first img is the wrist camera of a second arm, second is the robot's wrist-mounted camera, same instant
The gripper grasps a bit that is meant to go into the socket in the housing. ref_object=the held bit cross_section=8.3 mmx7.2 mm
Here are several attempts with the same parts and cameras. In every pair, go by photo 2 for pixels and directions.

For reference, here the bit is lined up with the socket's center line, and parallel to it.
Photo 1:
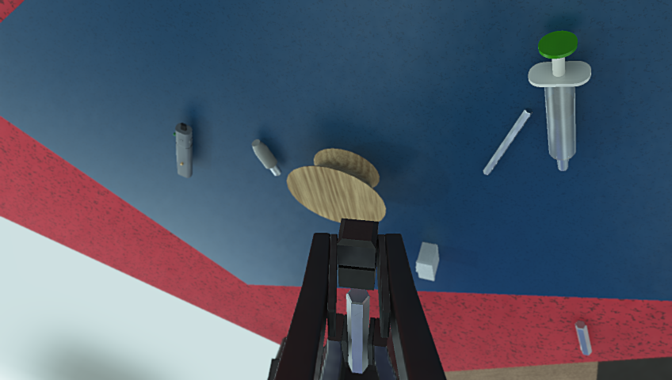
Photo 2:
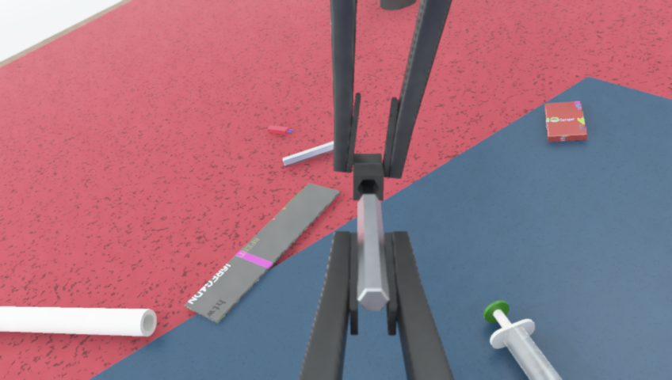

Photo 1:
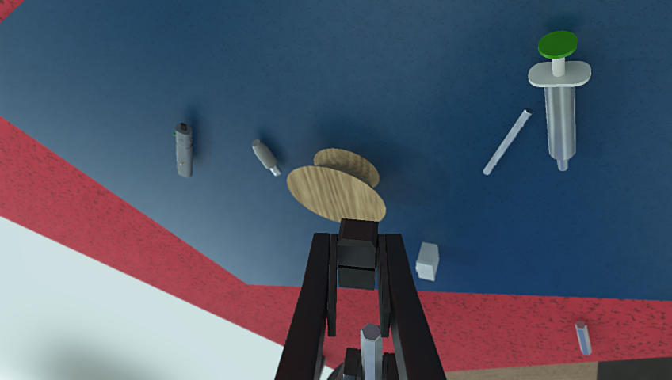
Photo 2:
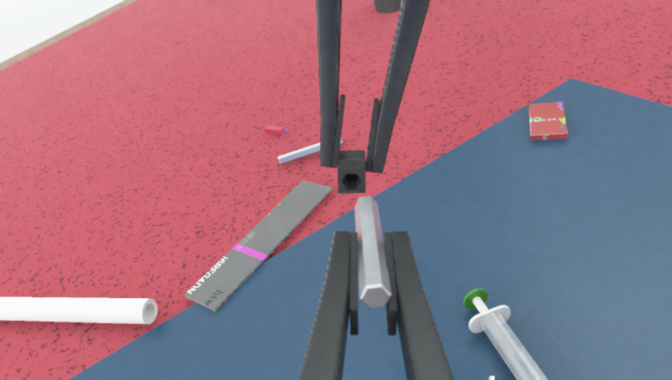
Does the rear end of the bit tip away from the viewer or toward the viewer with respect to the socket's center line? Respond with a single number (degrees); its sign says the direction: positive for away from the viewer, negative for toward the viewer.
-2
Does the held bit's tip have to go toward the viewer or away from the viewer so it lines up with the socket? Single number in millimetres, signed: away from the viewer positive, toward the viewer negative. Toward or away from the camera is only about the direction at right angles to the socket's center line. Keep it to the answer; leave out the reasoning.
+4.3
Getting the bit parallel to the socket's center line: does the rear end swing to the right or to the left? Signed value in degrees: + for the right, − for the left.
-2
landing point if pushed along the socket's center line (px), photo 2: x=364, y=172

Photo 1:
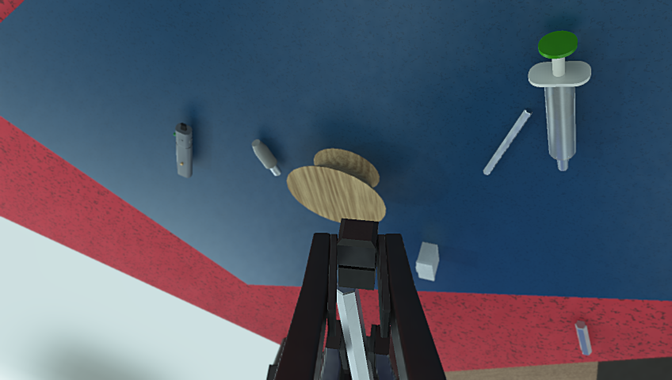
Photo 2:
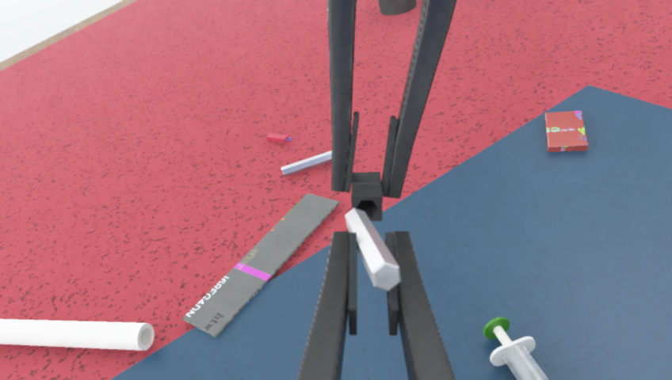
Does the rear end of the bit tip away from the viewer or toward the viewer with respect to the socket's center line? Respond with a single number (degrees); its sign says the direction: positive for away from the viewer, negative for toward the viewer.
-13
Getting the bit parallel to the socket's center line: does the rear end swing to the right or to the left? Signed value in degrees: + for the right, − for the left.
-9
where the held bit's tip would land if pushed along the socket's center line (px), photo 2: x=355, y=209

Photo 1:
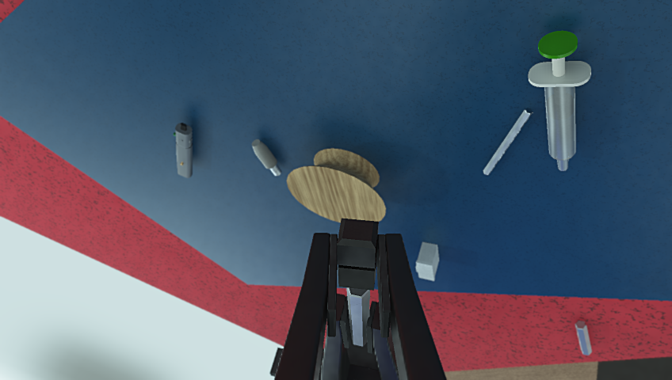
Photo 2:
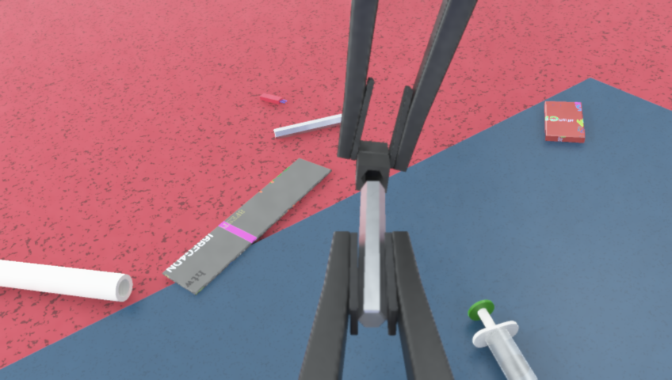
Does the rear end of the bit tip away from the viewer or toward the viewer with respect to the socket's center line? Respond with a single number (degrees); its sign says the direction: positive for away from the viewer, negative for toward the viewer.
+10
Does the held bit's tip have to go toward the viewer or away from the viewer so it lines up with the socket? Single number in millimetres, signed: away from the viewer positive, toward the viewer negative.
0.0
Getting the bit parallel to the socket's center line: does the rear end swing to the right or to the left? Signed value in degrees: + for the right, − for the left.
+2
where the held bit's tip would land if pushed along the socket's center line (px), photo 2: x=372, y=179

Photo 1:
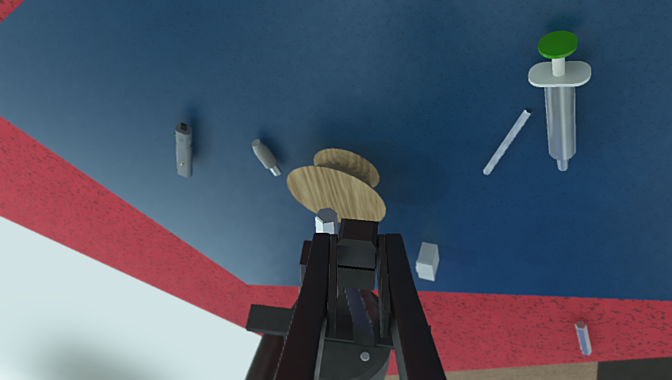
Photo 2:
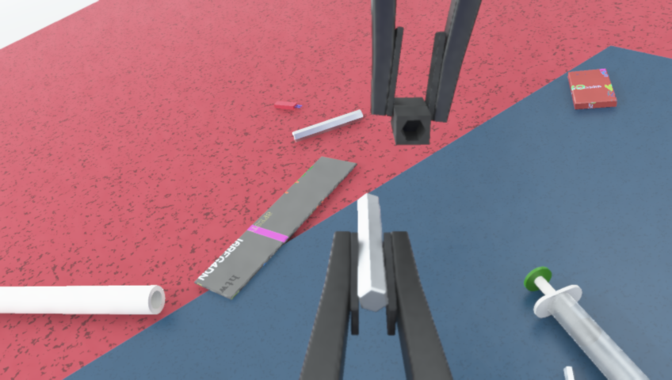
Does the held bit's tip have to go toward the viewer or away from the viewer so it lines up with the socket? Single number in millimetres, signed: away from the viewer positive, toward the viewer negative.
-22.8
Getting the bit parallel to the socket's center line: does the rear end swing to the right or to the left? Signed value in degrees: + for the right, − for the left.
+1
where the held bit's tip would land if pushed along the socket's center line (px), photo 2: x=368, y=200
